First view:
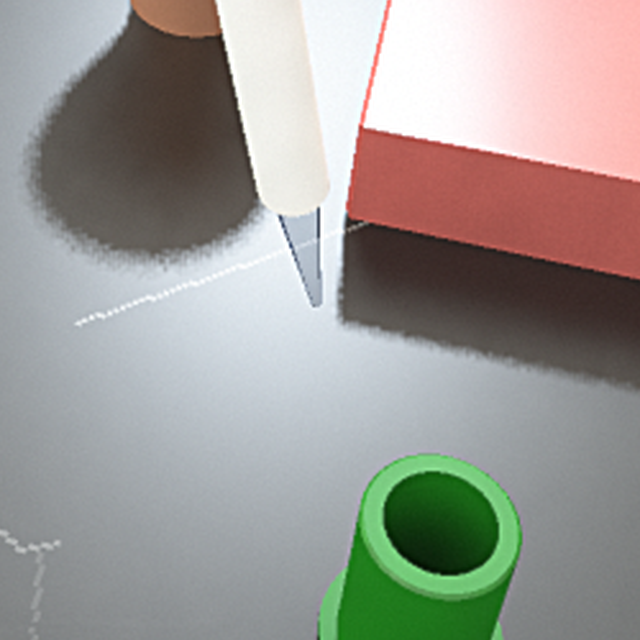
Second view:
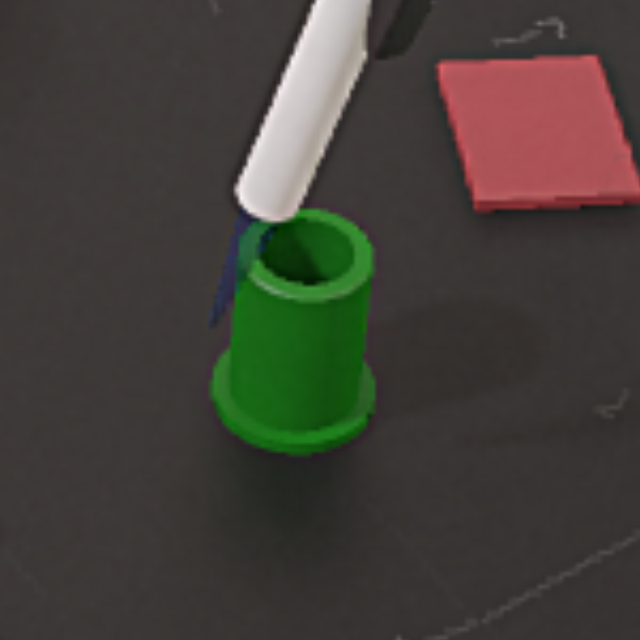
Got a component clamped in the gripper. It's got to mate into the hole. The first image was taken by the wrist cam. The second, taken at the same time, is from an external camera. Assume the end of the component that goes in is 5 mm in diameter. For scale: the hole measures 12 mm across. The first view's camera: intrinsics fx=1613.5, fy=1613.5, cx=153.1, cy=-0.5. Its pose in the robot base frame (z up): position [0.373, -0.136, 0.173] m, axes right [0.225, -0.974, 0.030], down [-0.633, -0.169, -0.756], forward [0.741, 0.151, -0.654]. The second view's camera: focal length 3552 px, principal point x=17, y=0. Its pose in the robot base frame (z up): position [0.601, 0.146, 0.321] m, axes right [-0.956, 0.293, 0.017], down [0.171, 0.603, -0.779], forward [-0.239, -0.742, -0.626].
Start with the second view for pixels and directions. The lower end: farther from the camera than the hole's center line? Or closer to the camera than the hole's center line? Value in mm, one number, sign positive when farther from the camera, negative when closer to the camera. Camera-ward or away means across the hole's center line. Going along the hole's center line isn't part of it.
-22.4
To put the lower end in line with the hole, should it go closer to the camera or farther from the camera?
Farther
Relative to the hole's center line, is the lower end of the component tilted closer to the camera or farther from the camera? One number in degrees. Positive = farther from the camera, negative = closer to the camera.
5
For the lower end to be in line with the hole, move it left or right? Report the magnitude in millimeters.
10.4 mm right
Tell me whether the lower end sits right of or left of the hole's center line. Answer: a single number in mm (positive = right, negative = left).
-10.4
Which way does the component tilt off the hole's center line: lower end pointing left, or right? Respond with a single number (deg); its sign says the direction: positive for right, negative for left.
-13
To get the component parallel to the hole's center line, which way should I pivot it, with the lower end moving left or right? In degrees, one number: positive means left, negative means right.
-13
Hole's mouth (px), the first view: x=440, y=522
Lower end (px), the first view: x=316, y=303
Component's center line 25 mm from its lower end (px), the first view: x=291, y=173
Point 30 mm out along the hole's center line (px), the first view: x=489, y=341
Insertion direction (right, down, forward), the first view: [-0.03, 0.76, 0.65]
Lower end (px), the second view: x=212, y=324
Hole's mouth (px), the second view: x=306, y=251
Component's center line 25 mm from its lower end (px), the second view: x=273, y=184
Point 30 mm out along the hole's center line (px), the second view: x=323, y=63
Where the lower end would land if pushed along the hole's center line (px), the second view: x=209, y=372
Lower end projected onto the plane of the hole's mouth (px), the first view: x=309, y=347
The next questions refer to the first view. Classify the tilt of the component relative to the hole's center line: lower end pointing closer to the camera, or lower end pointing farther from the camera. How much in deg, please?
11° farther
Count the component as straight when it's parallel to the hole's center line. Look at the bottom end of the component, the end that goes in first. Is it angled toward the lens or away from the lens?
away
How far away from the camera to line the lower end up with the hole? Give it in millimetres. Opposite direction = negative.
-17.7
